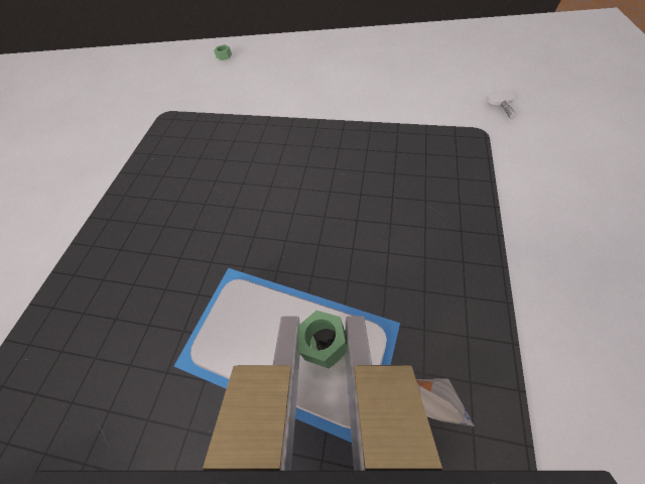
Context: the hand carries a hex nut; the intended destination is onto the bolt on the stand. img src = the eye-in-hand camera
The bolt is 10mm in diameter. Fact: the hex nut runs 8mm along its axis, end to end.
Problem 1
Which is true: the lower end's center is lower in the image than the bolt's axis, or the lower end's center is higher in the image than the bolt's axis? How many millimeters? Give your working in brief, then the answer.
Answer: Lower end at (324, 343), bolt at (323, 327)
Gap along the axis ≈ 2.4 mm
Pushed straight on, it lands at (325, 344)
Its miss has a component of 16.5 px down in the image
Scale that way ≈ 2.71 px/mm
Offset = 16.5 / 2.71 = 6.1 mm
Final answer: Lower, 6.1 mm

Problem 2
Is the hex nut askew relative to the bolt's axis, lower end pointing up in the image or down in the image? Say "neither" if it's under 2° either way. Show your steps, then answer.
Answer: Lower end at (324, 343)
10 mm back along its center line: (319, 332)
If it were straight, that would be at (322, 336)
The difference has a component of 4.6 px up in the image
At about 3.02 px/mm, that's 4.6 / 3.02 = 1.5 mm
Its tail end leans asin(1.5 / 10) = 9° that way, so its lower end points down in the image
Final answer: Down

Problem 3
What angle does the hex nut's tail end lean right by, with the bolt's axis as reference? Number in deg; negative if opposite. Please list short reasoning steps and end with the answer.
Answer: Lower end at (324, 343)
10 mm back along its center line: (319, 332)
If it were straight, that would be at (322, 336)
The difference has a component of 3.7 px left
At about 2.95 px/mm, that's 3.7 / 2.95 = 1.3 mm
Its tail end leans asin(1.3 / 10) = 7° that way, so its lower end points right
Final answer: -7

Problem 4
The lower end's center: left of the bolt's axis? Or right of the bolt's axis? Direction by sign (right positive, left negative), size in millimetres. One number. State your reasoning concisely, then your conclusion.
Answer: Lower end at (324, 343), bolt at (323, 327)
Gap along the axis ≈ 2.4 mm
Pushed straight on, it lands at (325, 344)
Its miss has a component of 1.3 px right
Scale that way ≈ 2.64 px/mm
Offset = 1.3 / 2.64 = 0.5 mm
Final answer: 0.5
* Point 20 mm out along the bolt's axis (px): (319, 312)
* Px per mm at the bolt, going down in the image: 2.6
